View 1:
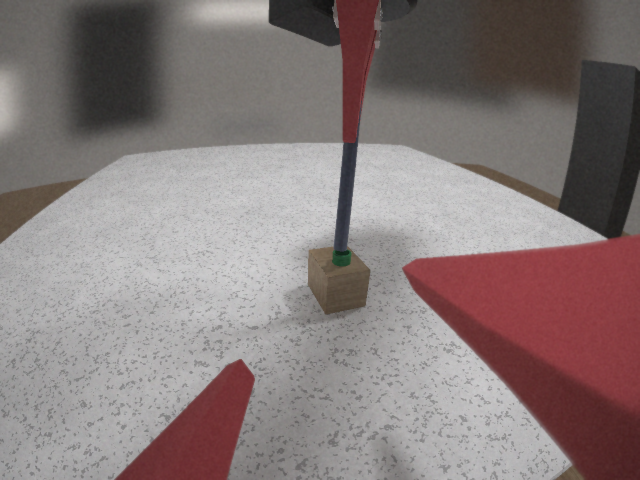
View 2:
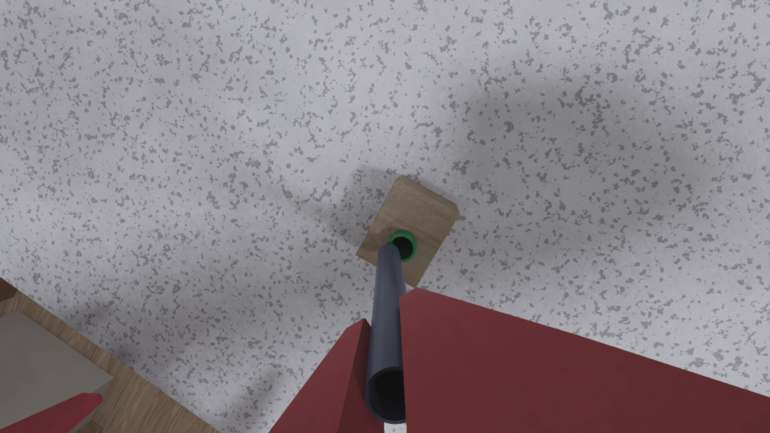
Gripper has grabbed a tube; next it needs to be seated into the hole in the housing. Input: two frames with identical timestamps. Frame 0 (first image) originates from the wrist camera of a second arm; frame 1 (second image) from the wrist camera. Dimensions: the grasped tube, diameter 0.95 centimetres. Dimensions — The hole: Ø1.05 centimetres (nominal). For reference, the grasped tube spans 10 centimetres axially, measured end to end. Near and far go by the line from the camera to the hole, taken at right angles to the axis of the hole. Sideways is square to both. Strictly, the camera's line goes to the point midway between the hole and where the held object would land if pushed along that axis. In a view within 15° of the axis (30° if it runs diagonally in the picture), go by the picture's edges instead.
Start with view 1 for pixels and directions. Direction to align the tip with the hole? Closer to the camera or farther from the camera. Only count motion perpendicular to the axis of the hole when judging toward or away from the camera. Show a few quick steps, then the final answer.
View 1: tip at (340, 248), hole at (342, 252)
View 2: tip at (388, 254), hole at (401, 248)
Let g be the gap along the axis, d the offset away from view 1's camera, and s the offset to the right in view 1
s ≈ -1.6 mm
In view 1 it looks 2.0 mm out along the axis: 0.89 g + 0.46 d = 2.0
In view 2 it looks 4.4 mm out along the axis: 0.27 g - 0.79 d + 0.56 s = 4.4
Solving: g = 4.9 mm, d = -5.0 mm
Answer: Farther

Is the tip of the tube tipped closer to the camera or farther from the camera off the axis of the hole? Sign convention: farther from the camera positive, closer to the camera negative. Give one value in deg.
-8

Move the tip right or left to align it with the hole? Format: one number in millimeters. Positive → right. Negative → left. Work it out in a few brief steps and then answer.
Tip at (340, 248), hole at (342, 252)
Gap along the axis ≈ 4.9 mm
Pushed straight in, it lands at (339, 255)
Its miss has a component of 2.3 px left
Scale that way ≈ 1.42 px/mm
Offset = 2.3 / 1.42 = 1.6 mm
Answer: +1.6

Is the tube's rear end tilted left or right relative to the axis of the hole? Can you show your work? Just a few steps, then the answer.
Tip at (340, 248)
50 mm back along its center line: (347, 176)
If it were straight, that would be at (344, 178)
The difference has a component of 2.5 px right
At about 1.56 px/mm, that's 2.5 / 1.56 = 1.6 mm
Its rear end leans asin(1.6 / 50) = 2° that way, so its tip points left
Answer: Right
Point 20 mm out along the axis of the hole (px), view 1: (344, 226)
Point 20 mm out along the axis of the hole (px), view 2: (396, 261)
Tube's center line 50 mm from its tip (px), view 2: (390, 291)
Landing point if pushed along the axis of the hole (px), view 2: (390, 251)
